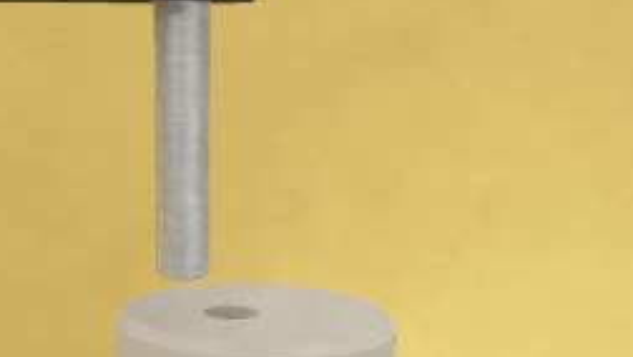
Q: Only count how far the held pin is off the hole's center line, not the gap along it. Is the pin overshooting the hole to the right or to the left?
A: left

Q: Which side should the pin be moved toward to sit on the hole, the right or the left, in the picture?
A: right
